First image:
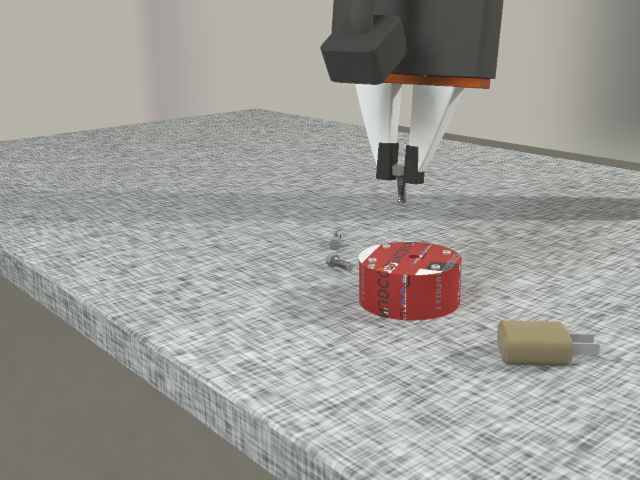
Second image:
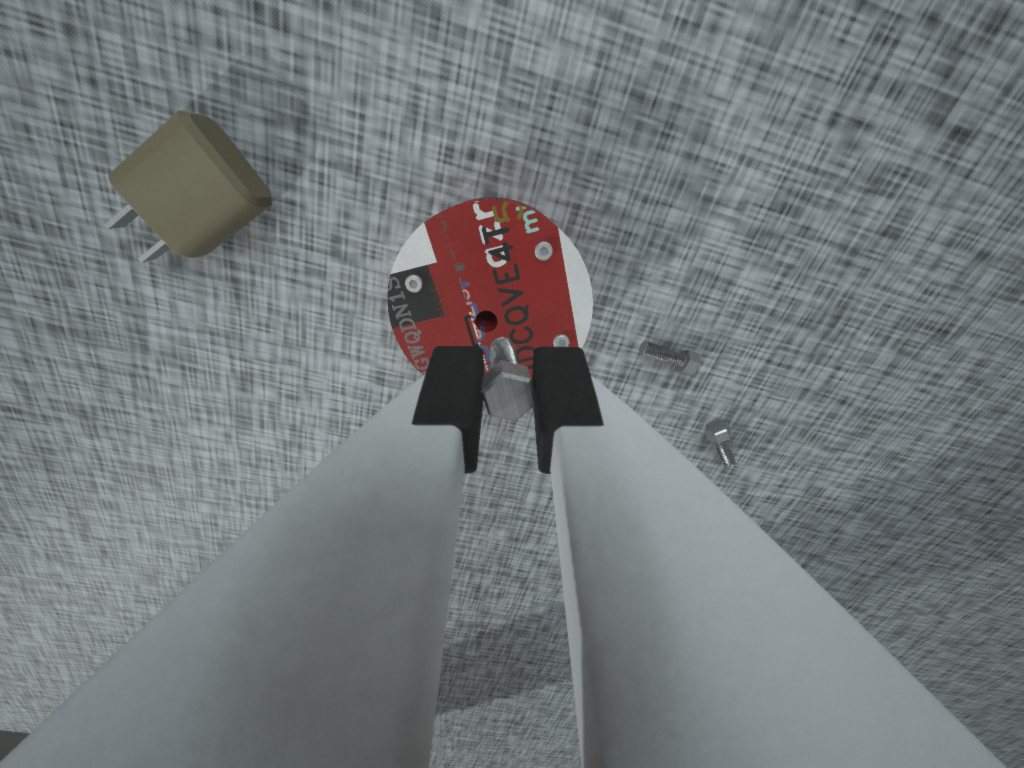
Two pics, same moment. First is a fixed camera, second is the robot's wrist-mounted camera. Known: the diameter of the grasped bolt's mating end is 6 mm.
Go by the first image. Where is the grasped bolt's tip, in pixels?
(402, 202)
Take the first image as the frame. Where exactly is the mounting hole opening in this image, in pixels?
(413, 256)
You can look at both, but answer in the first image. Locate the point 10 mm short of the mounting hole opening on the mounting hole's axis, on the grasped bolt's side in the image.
(414, 242)
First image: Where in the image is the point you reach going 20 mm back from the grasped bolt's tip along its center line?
(400, 172)
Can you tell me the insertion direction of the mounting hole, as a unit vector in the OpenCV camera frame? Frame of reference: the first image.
[0.02, 0.95, 0.30]
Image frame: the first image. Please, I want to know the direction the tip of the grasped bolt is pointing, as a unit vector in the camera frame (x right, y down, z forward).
[0.08, 0.96, 0.26]
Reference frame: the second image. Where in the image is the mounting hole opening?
(486, 321)
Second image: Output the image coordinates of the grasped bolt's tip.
(502, 348)
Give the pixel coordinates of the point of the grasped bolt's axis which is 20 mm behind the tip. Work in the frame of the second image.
(507, 387)
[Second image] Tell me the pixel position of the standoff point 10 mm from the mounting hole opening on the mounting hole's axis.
(484, 332)
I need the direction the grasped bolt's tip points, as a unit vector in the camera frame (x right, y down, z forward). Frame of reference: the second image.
[-0.08, -0.46, 0.88]
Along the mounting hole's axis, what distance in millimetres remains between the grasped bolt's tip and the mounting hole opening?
36.7 mm
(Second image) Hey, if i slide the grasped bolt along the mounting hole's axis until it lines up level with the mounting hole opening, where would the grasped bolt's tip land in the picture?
(504, 304)
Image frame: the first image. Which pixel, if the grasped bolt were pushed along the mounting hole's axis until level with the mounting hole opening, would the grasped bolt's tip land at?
(401, 257)
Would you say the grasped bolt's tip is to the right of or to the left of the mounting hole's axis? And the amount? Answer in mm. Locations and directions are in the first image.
Left, 7.9 mm
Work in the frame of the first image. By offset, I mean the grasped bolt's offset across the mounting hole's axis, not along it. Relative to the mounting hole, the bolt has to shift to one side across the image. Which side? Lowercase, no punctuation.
right
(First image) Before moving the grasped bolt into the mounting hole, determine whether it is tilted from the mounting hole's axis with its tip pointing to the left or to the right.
Right
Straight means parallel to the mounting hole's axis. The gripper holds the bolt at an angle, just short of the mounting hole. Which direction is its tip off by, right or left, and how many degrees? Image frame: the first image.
Right, 4 degrees
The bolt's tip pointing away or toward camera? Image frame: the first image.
toward
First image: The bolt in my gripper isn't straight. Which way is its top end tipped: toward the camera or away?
Away from the camera.
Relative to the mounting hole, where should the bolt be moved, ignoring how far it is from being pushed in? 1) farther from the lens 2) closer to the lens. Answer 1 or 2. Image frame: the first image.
1
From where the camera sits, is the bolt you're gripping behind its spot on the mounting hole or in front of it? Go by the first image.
In front
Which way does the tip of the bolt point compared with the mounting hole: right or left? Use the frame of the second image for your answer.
Left
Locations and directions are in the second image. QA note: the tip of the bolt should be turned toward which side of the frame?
Right
